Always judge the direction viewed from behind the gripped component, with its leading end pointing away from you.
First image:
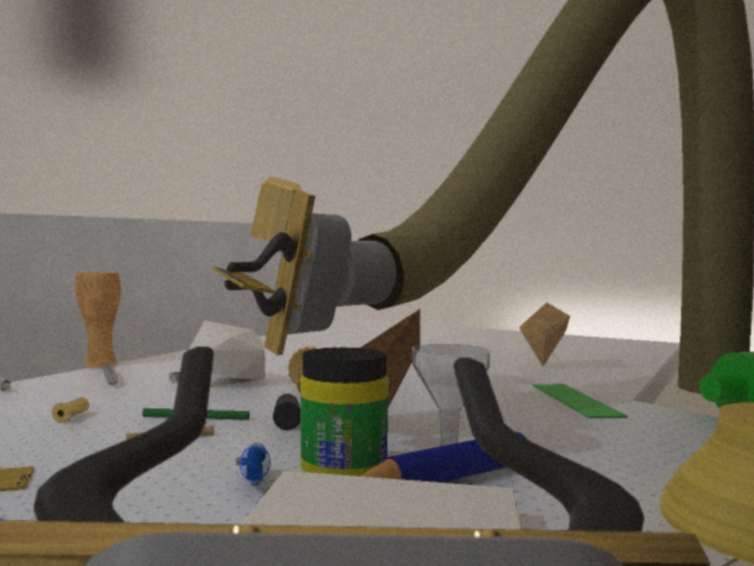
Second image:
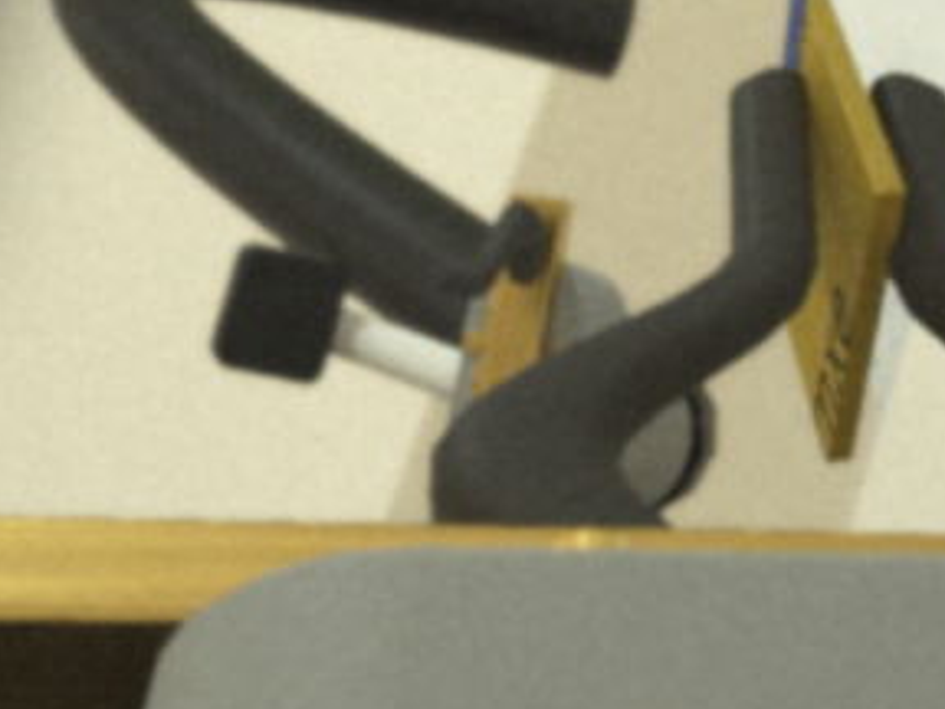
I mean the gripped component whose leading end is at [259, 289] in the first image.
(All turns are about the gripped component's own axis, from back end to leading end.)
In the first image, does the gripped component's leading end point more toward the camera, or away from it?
Toward
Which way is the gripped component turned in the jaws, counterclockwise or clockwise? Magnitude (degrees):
Counterclockwise, 12°
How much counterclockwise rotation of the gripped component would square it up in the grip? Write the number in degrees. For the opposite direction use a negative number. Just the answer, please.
-12
